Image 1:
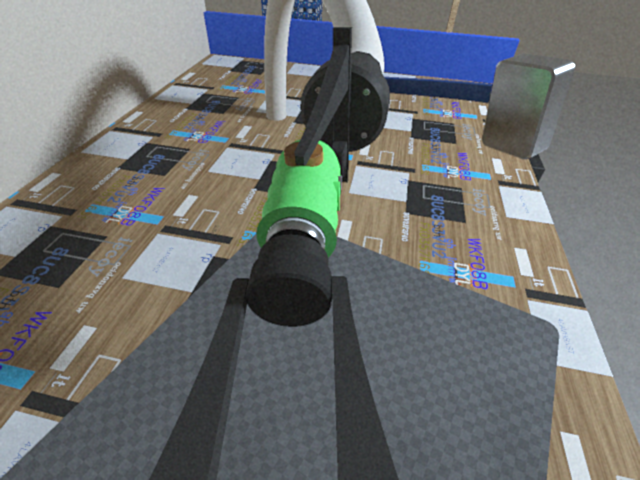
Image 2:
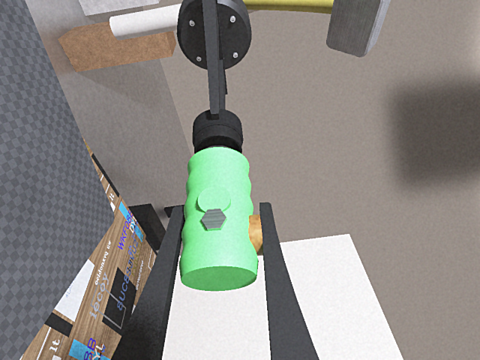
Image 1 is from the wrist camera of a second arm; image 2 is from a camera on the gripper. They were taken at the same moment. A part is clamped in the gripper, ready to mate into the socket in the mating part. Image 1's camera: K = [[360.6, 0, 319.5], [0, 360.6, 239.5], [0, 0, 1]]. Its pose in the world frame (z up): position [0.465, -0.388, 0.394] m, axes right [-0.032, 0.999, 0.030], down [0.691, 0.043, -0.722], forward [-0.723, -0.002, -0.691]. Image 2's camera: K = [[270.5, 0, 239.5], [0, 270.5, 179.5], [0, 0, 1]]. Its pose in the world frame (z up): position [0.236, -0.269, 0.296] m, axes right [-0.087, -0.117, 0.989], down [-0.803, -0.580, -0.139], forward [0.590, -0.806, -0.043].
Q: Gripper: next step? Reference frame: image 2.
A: It's lined up and straight, so guide it straight in.
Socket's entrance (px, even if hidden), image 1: (293, 260)
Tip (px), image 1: (294, 250)
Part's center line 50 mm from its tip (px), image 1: (305, 188)
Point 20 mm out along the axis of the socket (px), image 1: (297, 230)
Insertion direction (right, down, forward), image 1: [-0.03, 0.68, -0.73]
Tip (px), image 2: (218, 159)
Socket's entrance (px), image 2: (218, 152)
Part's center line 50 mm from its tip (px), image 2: (218, 230)
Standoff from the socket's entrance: 0.006 m
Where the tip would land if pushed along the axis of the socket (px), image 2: (218, 152)
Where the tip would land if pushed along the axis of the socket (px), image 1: (293, 260)
